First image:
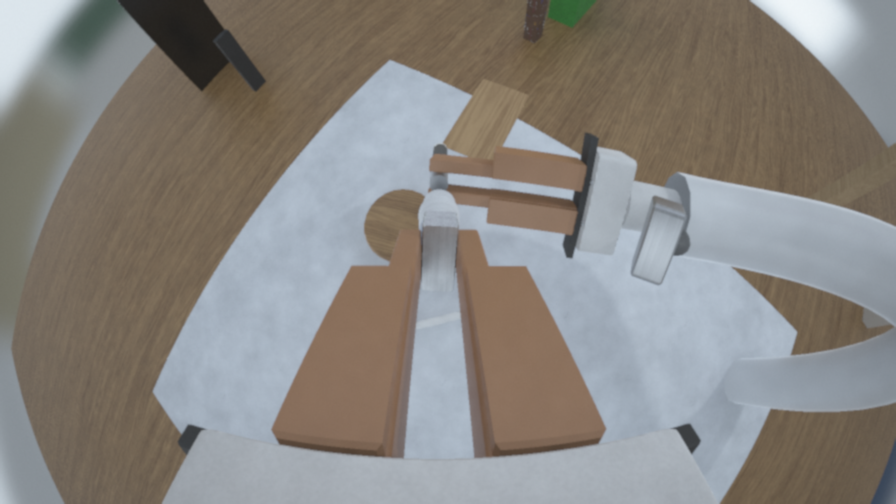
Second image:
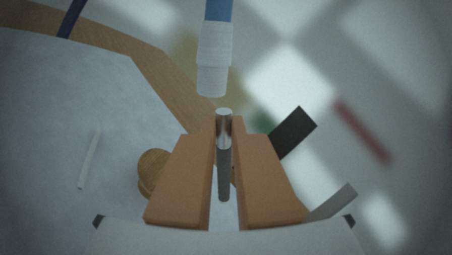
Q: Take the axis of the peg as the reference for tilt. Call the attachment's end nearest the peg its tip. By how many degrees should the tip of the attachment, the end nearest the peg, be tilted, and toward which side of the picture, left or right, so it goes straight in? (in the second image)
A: 6° to the right
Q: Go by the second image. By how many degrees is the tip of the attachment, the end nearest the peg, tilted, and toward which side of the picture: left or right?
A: 6° to the left
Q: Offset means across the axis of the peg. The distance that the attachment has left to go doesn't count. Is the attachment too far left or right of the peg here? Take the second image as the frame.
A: left
